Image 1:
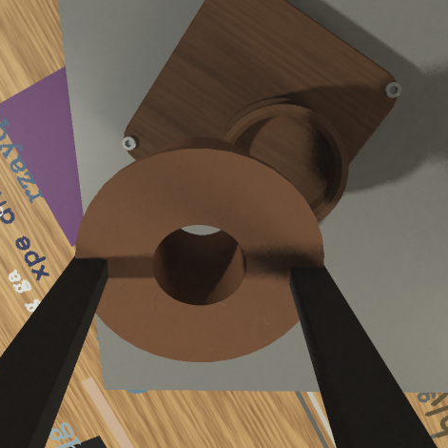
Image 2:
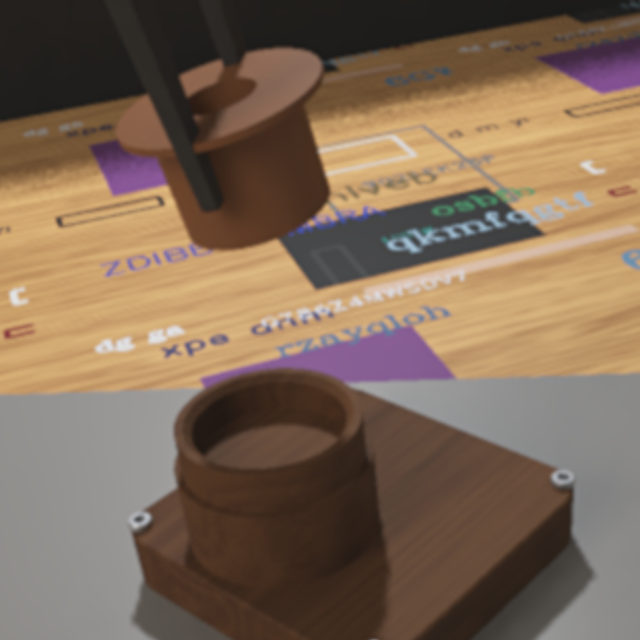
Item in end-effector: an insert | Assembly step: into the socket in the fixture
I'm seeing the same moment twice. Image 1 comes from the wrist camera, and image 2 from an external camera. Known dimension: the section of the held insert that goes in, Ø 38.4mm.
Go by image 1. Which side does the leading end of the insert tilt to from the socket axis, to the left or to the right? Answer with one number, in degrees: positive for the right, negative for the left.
-4.7
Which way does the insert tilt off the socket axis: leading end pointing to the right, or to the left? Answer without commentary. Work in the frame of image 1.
left
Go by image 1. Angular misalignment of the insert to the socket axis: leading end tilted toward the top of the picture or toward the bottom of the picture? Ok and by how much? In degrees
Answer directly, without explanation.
10.2° up
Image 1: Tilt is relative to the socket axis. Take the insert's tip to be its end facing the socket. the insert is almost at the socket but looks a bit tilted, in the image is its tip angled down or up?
its tip is angled up.
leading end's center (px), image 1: (201, 203)
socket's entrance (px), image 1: (281, 170)
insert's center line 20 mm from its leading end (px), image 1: (200, 240)
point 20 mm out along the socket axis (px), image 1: (286, 181)
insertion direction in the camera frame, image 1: [0.09, -0.19, 0.98]
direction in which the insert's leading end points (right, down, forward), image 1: [0.01, -0.36, 0.93]
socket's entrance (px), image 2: (267, 417)
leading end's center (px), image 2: (259, 210)
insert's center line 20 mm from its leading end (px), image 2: (232, 138)
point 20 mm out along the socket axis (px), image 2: (257, 351)
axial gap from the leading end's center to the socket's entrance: 4.65 cm
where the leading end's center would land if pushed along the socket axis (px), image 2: (281, 366)
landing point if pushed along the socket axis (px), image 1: (213, 172)
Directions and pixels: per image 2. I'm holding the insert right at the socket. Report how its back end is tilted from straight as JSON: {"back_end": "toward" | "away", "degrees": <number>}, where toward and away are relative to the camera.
{"back_end": "toward", "degrees": 1.9}
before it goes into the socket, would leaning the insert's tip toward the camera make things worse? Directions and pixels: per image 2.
no
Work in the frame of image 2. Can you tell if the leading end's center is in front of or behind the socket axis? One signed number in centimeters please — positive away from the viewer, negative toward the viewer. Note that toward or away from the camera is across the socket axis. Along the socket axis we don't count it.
+2.52
